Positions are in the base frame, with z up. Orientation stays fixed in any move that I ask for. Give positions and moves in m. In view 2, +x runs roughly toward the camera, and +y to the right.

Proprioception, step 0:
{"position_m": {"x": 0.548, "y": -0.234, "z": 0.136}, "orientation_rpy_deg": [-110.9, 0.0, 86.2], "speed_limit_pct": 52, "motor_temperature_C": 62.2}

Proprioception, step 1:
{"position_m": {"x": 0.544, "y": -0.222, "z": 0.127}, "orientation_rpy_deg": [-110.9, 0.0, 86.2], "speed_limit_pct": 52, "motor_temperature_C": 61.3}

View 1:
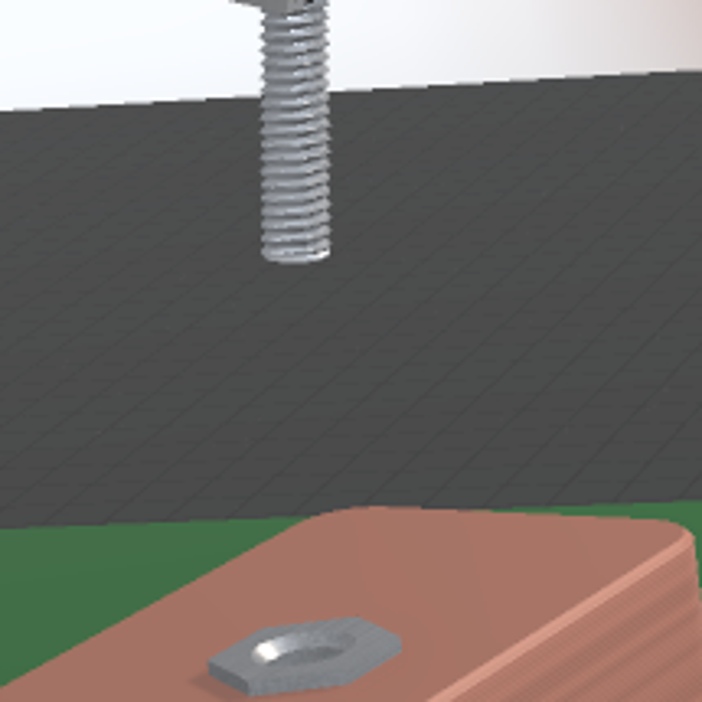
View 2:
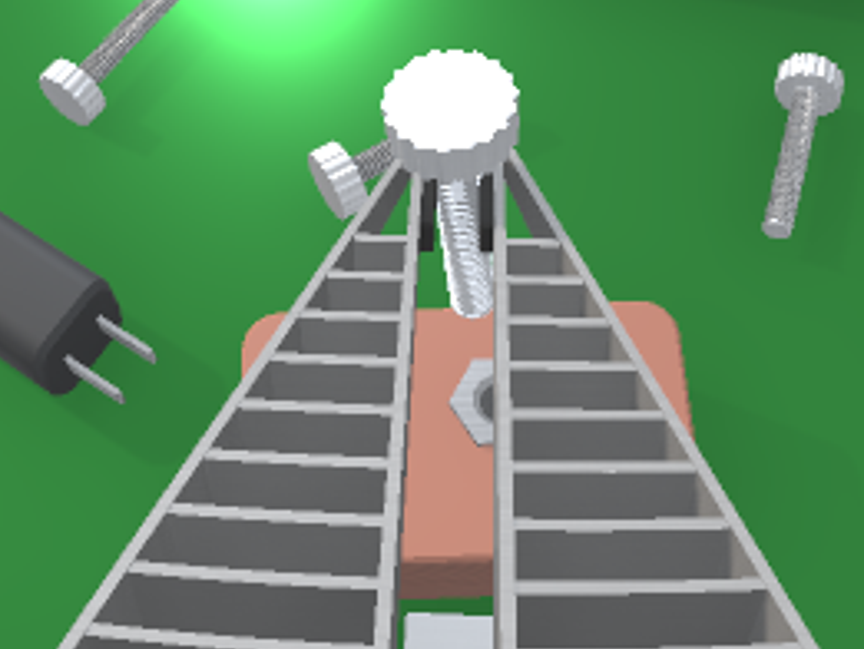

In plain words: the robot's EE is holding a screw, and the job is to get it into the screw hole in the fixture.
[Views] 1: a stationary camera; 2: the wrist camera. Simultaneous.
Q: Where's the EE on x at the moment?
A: 0.544 m
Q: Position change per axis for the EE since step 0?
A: {"x": -0.004, "y": 0.012, "z": -0.009}
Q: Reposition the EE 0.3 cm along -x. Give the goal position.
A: {"x": 0.541, "y": -0.222, "z": 0.127}
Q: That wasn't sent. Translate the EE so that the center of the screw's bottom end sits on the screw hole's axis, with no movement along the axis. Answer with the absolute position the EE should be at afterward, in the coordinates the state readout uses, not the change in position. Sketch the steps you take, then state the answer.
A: Now at {"x": 0.544, "y": -0.222, "z": 0.127}
Move by {"x": 0.001, "y": 0.007, "z": 0.000}
x: 0.544 + 0.001 = 0.545
y: -0.222 + 0.007 = -0.215
z: 0.127 + 0.000 = 0.127
=> {"x": 0.545, "y": -0.215, "z": 0.127}
